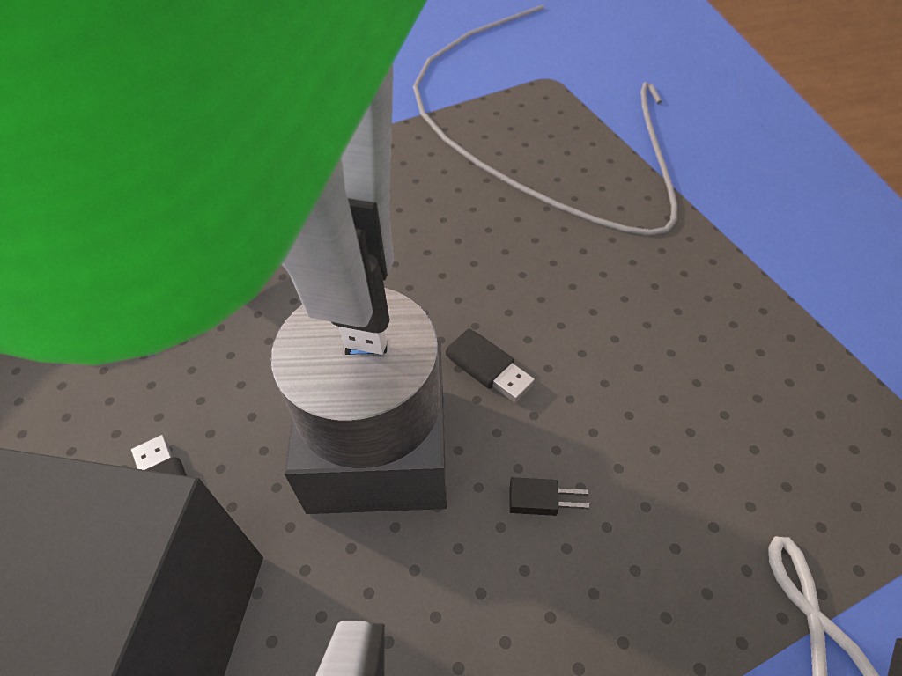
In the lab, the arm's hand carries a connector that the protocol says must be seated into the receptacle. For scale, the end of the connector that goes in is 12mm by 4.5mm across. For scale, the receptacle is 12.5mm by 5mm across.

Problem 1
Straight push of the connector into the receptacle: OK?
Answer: No. Roll the connector 16° counterclockwise, as seen from its top. Then push it straight in.
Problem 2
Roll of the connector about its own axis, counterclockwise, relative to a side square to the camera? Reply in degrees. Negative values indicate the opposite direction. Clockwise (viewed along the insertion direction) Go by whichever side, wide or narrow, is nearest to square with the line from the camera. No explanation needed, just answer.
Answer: -29
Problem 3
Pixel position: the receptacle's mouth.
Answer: (366, 347)
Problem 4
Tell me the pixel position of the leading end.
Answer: (365, 345)
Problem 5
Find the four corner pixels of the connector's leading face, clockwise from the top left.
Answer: (349, 336), (387, 343), (382, 355), (344, 347)
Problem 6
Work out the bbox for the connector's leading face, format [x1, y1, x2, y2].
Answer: [344, 336, 387, 355]
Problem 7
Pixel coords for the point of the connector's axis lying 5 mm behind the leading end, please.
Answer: (363, 335)
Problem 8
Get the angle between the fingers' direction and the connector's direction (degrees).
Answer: 0°
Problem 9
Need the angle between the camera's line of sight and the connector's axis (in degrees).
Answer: 37°
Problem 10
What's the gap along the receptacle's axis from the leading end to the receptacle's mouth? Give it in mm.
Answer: 1 mm
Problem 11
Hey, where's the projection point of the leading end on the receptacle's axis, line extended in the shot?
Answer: (365, 345)
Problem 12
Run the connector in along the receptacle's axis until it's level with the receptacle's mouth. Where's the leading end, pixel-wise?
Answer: (366, 347)
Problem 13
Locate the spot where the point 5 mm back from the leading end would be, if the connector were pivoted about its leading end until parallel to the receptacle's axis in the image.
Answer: (363, 335)
